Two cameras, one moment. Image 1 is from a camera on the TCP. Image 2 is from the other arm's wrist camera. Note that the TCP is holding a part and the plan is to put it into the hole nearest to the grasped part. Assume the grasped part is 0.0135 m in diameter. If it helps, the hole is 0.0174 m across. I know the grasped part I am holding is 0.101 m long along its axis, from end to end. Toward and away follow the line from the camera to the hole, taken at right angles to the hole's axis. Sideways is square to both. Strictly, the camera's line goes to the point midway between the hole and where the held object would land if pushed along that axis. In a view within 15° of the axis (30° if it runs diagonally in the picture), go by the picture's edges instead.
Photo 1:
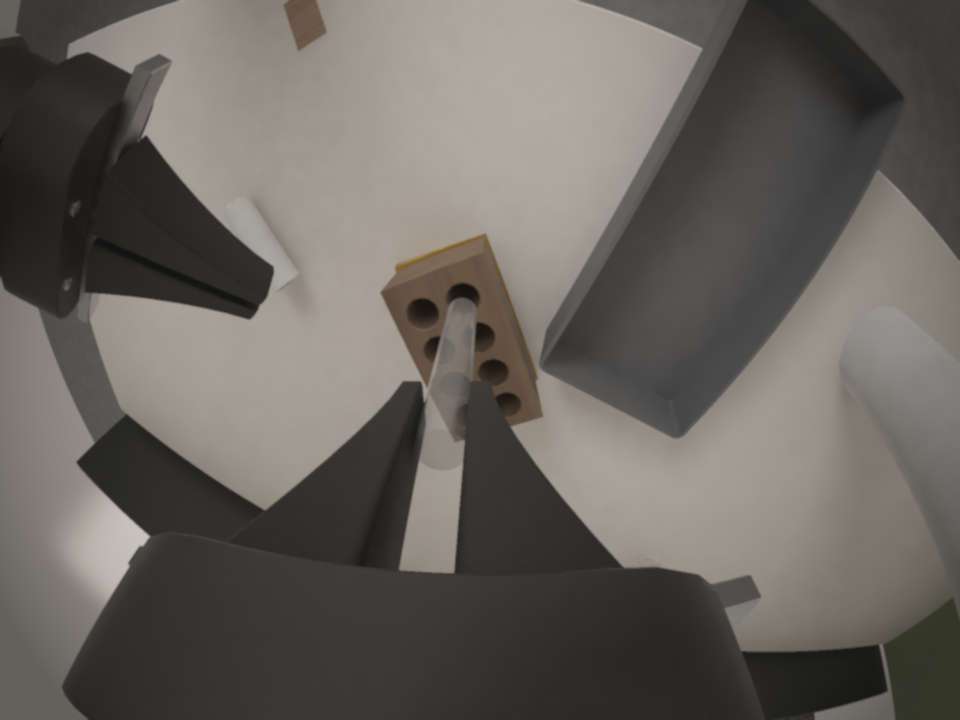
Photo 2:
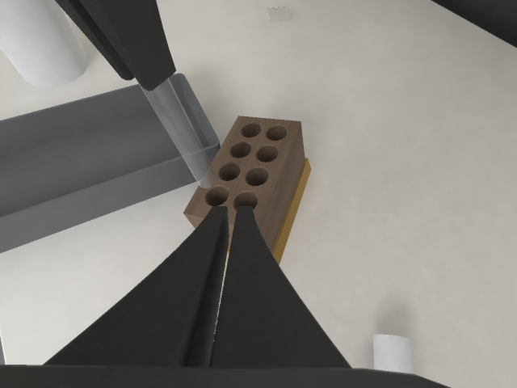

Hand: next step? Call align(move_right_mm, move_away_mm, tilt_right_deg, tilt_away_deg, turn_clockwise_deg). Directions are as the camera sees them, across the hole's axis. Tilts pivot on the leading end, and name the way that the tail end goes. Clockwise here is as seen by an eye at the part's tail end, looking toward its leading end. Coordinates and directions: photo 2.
align(0.2, -0.6, 0, 0, 0)
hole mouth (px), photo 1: (463, 299)
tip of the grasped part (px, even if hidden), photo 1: (462, 310)
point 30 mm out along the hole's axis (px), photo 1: (459, 321)
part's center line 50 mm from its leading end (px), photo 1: (454, 358)
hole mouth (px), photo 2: (216, 195)
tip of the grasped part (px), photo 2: (208, 181)
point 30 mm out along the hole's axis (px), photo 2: (202, 168)
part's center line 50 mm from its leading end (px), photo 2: (178, 125)
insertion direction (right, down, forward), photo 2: [0.20, 0.58, 0.79]
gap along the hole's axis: 16.6 mm
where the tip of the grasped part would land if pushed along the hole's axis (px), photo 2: (216, 195)
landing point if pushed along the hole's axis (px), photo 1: (464, 299)
